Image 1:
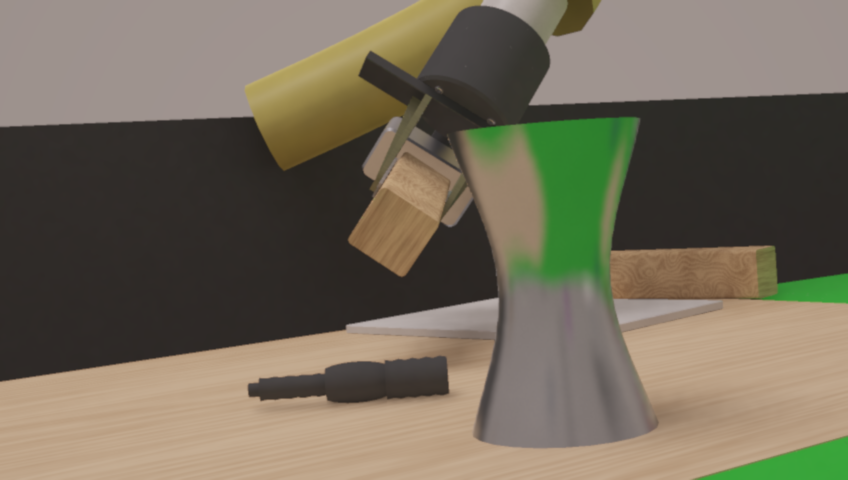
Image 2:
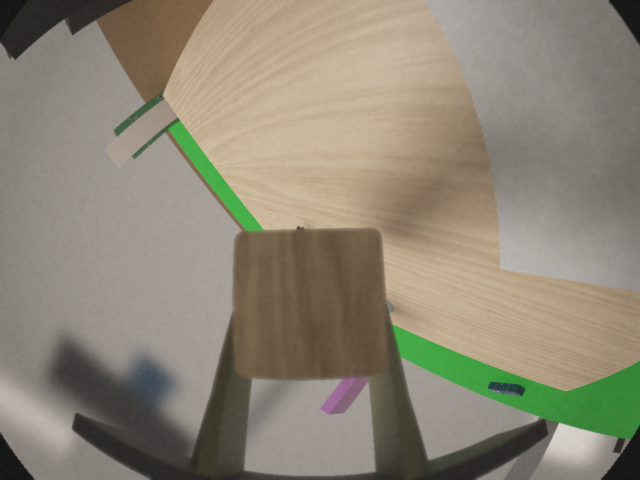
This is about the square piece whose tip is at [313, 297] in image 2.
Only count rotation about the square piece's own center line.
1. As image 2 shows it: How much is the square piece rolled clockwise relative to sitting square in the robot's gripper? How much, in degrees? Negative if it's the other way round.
-2.3
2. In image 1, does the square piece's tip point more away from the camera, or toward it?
Toward
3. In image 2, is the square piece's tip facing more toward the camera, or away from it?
Away
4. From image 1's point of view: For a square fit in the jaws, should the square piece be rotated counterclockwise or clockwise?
Counterclockwise
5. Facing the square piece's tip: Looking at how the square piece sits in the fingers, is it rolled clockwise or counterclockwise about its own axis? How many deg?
2.3° clockwise
